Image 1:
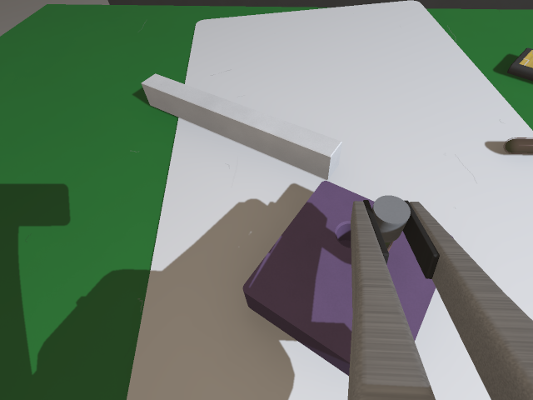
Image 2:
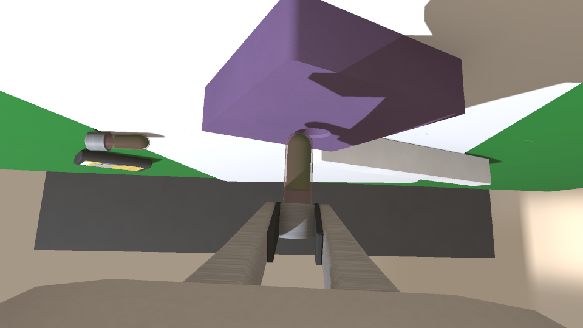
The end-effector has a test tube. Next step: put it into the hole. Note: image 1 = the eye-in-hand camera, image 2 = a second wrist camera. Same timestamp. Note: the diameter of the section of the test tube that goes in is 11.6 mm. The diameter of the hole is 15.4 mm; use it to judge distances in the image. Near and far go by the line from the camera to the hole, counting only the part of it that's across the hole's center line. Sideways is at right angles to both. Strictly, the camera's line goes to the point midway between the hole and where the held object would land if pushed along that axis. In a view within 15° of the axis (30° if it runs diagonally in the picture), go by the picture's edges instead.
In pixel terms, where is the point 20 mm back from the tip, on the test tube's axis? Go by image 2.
[298, 179]
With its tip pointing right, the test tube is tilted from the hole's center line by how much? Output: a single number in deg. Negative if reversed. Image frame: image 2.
1
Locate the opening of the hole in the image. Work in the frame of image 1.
[351, 234]
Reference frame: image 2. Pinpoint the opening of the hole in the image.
[312, 133]
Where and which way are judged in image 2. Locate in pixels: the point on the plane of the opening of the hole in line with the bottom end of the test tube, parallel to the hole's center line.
[300, 121]
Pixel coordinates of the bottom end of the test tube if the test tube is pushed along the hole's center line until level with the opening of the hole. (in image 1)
[367, 266]
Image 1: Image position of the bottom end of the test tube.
[369, 261]
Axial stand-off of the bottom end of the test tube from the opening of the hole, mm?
5.0 mm
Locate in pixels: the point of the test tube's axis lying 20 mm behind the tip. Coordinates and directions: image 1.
[378, 240]
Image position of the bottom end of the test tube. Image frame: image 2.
[300, 132]
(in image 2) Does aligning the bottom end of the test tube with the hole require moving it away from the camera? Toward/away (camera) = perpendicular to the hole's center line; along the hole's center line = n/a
Yes
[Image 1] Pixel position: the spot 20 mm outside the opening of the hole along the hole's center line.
[357, 212]
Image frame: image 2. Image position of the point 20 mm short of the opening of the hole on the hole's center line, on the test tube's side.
[312, 174]
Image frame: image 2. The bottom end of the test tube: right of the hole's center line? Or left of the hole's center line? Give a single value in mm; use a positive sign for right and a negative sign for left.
-5.8
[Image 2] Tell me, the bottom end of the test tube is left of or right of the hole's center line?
Left
